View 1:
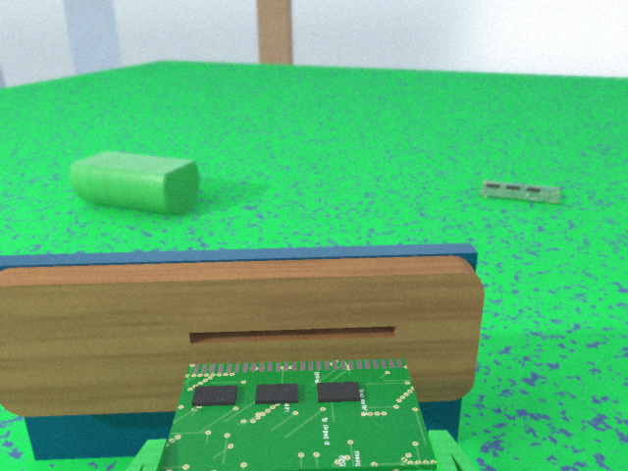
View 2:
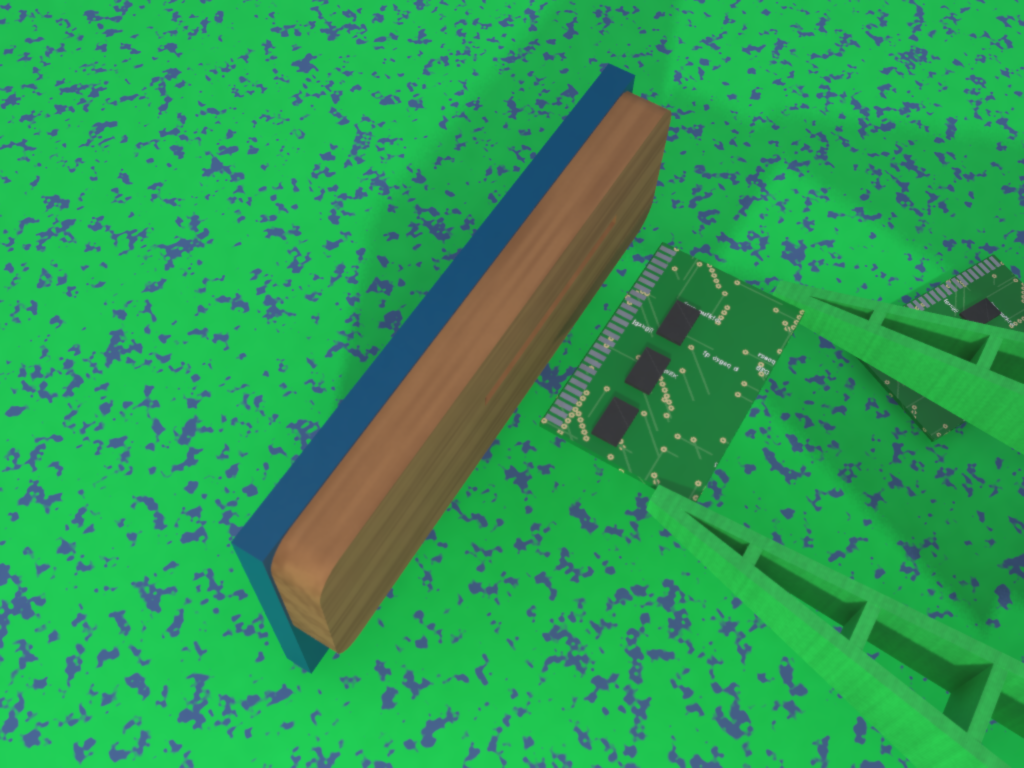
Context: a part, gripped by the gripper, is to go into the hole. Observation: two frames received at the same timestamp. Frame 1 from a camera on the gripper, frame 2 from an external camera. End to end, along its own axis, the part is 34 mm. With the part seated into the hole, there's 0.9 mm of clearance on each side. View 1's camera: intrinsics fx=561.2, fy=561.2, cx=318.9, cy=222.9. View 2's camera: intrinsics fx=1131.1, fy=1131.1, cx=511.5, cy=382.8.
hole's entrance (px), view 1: [293, 335]
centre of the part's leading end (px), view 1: [297, 363]
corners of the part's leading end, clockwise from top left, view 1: [192, 363], [401, 358], [401, 363], [192, 369]
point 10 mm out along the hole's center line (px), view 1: [293, 357]
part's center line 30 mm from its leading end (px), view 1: [299, 454]
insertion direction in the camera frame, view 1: [-0.05, -0.38, 0.93]
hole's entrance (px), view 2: [553, 305]
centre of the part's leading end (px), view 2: [603, 329]
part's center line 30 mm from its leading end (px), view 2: [731, 395]
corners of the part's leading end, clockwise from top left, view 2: [660, 243], [659, 248], [540, 423], [541, 419]
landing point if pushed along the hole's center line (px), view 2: [555, 304]
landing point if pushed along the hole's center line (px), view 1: [297, 337]

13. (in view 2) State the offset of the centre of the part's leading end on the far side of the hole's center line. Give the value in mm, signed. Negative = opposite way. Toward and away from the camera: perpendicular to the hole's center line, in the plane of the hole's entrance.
1.1

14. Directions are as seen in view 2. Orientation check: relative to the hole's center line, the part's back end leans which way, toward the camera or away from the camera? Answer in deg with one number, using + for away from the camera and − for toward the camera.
0
